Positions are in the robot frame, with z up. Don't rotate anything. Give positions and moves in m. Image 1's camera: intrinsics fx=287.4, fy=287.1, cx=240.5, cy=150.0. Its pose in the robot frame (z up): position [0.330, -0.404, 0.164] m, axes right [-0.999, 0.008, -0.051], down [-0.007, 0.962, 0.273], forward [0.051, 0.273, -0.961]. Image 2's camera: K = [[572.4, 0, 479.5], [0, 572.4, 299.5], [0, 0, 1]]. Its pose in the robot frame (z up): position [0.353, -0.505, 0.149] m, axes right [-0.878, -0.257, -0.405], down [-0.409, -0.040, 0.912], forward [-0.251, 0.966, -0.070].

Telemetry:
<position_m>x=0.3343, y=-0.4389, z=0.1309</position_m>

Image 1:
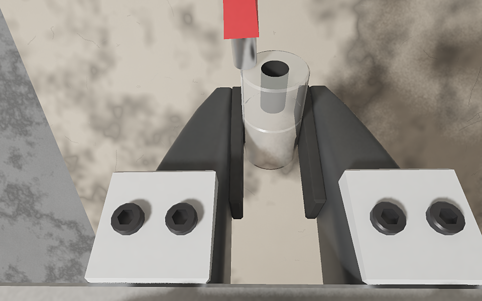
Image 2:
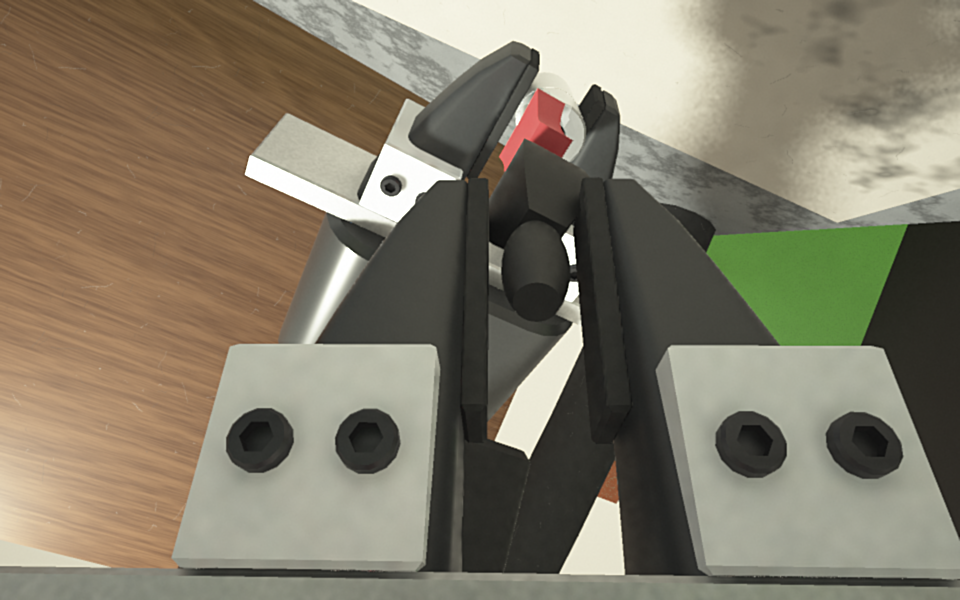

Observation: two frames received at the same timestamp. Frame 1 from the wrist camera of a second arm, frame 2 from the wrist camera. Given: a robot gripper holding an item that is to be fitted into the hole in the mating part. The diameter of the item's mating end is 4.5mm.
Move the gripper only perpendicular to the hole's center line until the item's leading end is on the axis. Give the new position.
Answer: x=0.3288, y=-0.4380, z=0.1321
